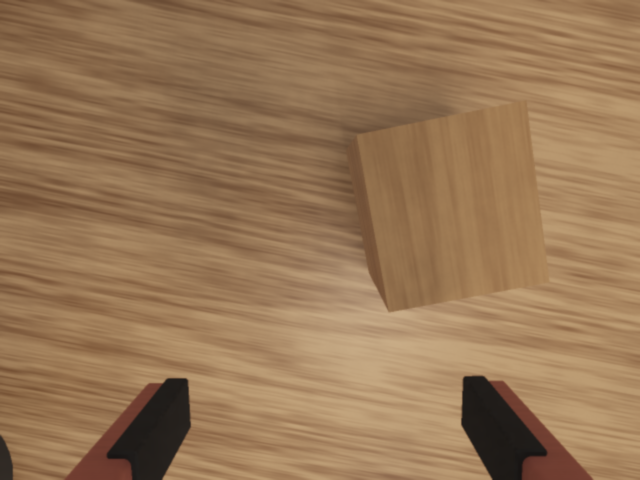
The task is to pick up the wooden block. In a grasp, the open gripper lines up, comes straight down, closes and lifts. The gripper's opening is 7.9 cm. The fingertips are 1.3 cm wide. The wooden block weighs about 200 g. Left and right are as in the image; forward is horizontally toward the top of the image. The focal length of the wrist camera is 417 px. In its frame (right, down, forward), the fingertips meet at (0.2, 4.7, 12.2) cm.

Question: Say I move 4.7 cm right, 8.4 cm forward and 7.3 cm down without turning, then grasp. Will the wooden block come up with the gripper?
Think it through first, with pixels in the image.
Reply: Open fingertips: (343, 135) and (524, 132)
Their height above the table: 4.7 cm
Way in: clear.
The fingers overlap it by 2.7 cm from their tips.
Width at the pads: 6.4 cm
Once gripped, the pads press on it about 5° from head-on.
Weight: about 200 g
Center of mass: (430, 205), 3.2 cm horizontally from the middle of where it's gripped
The pads can hold that.
Answer: Yes.
